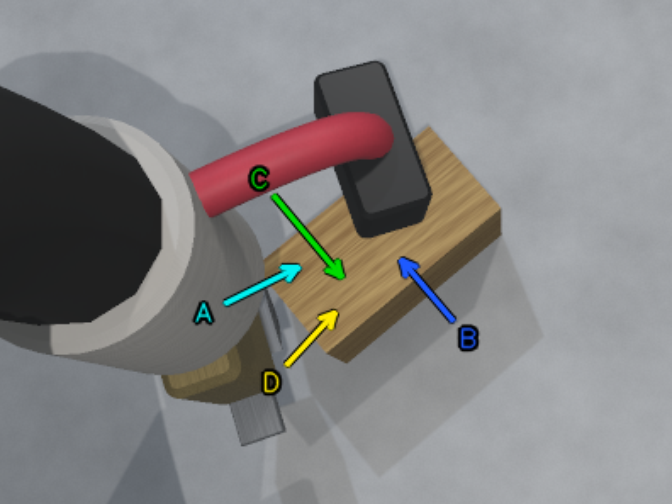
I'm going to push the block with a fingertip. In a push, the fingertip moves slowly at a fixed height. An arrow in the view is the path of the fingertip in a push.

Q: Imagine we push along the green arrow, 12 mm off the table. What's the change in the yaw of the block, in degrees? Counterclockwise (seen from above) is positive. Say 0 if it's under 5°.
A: 35
